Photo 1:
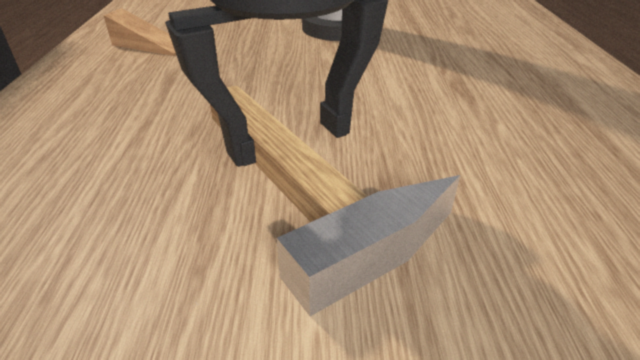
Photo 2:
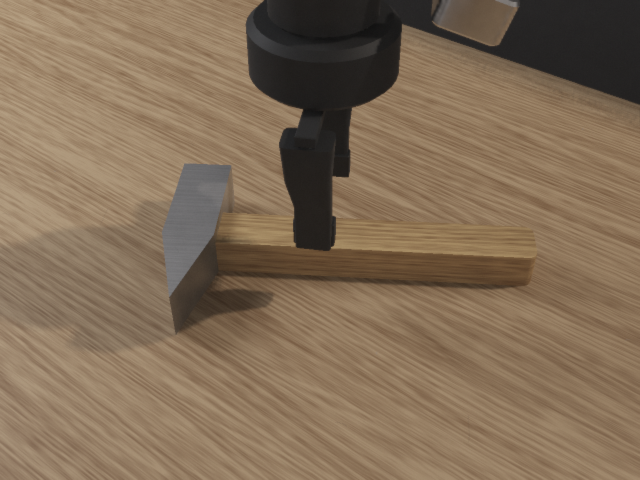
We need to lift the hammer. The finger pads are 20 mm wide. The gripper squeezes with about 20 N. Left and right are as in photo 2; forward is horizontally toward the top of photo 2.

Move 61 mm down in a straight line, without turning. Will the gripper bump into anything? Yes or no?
Yes
